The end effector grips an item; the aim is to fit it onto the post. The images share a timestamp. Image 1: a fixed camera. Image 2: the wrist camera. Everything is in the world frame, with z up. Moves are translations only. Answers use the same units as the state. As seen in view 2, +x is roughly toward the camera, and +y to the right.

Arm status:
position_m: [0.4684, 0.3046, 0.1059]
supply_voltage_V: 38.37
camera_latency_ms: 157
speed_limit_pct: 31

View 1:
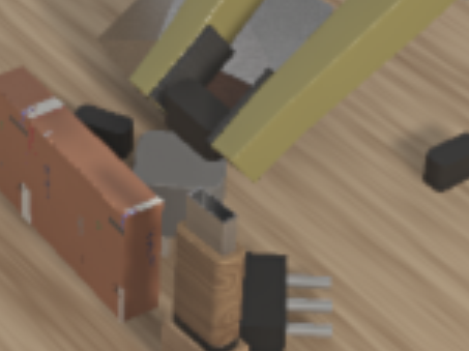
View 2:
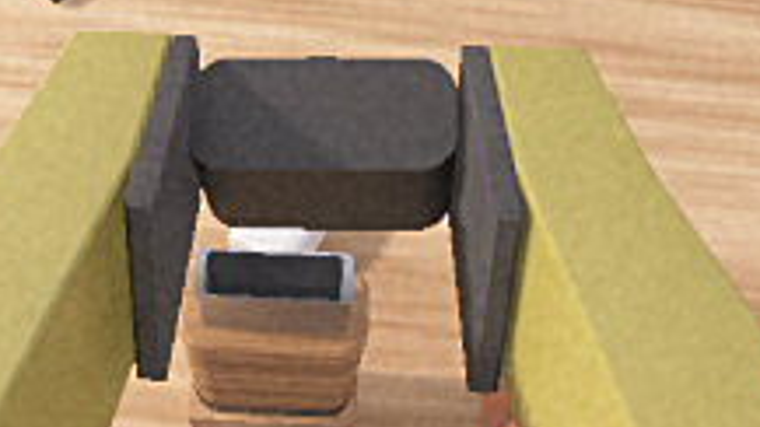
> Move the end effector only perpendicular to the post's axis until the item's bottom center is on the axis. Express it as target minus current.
[0.0021, -0.0052, 0.0000]
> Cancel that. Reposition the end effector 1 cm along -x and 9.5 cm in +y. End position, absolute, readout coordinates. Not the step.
[0.4584, 0.3996, 0.1059]
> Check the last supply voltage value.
38.37 V
